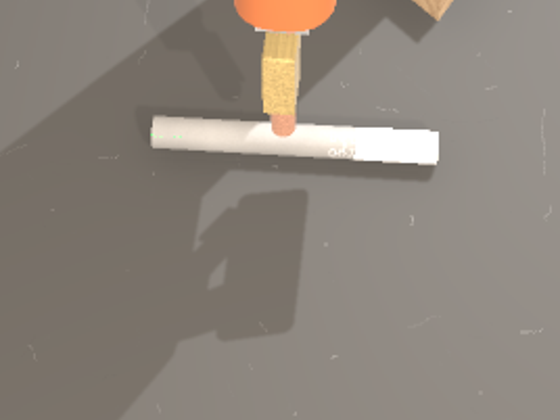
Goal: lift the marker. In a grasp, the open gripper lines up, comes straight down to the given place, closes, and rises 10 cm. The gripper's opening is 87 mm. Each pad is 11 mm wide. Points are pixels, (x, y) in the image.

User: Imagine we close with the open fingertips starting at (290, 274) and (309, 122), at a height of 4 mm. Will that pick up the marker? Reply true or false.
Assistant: true
